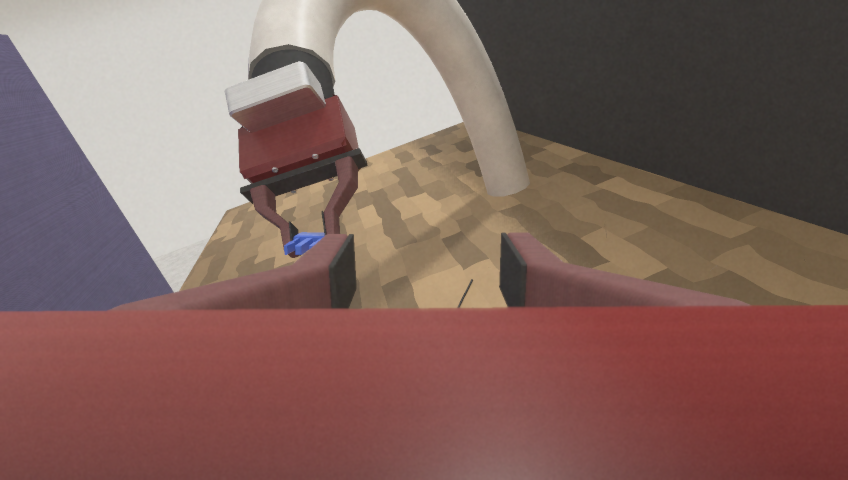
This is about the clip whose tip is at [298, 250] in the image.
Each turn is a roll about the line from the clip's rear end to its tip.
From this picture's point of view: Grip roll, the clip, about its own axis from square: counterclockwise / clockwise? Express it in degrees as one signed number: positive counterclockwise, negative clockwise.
-19
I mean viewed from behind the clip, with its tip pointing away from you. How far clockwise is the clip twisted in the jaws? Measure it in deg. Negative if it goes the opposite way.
-19
